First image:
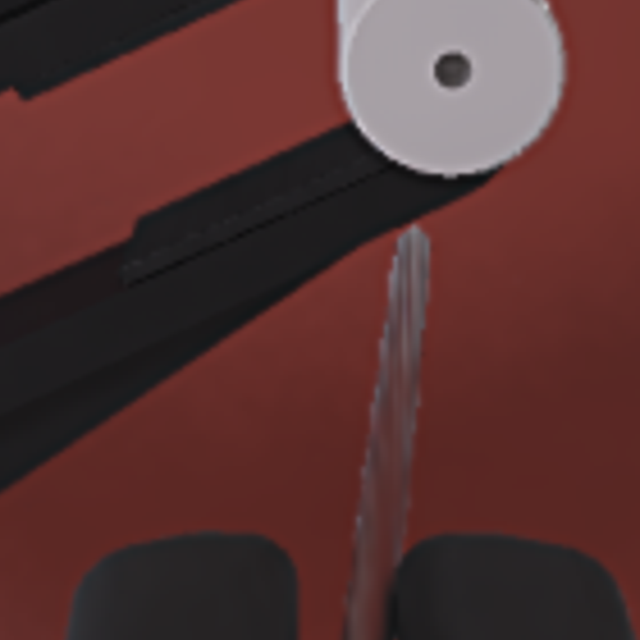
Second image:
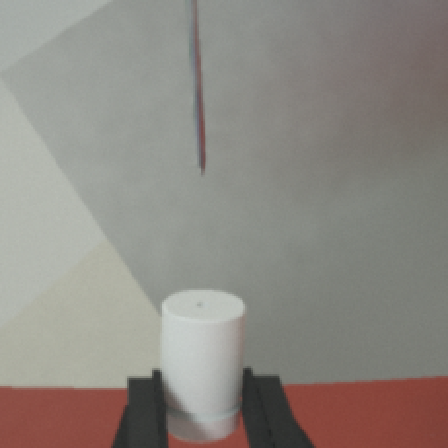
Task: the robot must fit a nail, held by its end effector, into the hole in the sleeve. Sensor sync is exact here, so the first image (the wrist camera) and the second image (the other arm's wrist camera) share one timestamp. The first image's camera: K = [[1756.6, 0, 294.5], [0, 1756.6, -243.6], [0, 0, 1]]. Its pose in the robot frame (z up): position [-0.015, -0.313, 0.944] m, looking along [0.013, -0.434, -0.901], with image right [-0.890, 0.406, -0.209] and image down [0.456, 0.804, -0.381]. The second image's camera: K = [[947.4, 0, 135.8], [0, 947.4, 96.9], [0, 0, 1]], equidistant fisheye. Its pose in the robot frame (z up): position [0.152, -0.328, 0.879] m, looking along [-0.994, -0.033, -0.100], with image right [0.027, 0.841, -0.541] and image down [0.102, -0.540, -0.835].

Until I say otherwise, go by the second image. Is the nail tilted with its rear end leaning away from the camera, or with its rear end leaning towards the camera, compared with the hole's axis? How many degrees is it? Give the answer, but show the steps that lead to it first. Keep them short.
If it were straight, the nail would be seen about 75° from end-on
It's seen about 71° from end-on
Its rear end leans 75 - 71 = 4° towards the camera, so its tip points away from the camera
=> towards, 4°
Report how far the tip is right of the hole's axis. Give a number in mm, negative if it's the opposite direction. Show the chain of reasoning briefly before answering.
Tip at (201, 176), hole at (204, 304)
Gap along the axis ≈ 25.4 mm
Pushed straight in, it lands at (197, 312)
Its miss has a component of 7.0 px left
Scale that way ≈ 5.5 px/mm
Offset = 7.0 / 5.5 = 1.3 mm
=> -1.3
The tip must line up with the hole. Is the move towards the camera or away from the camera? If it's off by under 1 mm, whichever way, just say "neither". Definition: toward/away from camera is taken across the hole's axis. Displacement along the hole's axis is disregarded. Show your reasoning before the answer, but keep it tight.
The second image: tip at (201, 176), hole at (204, 304)
The first image: tip at (415, 227), hole at (453, 70)
Let g be the gap along the axis, d the offset away from the second image's camera, and s the offset to the right in the second image
s ≈ -1.3 mm
In the second image it looks 22.1 mm out along the axis: 0.92 g + 0.38 d = 22.1
In the first image it looks -3.9 mm across the axis (right is positive): 0.99 d + 0.14 s = -3.9
Solving: g = 25.6 mm, d = -3.8 mm
=> away
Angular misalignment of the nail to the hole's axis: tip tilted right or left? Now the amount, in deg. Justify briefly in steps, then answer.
Tip at (201, 176)
20 mm back along its center line: (195, 62)
If it were straight, that would be at (205, 60)
The difference has a component of 10.1 px left
At about 5.96 px/mm, that's 10.1 / 5.96 = 1.7 mm
Its rear end leans asin(1.7 / 20) = 5° that way, so its tip points right
=> right, 5°
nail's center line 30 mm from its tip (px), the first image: (382, 517)
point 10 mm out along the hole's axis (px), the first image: (465, 123)
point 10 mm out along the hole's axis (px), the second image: (206, 253)
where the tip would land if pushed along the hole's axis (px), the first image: (395, 72)
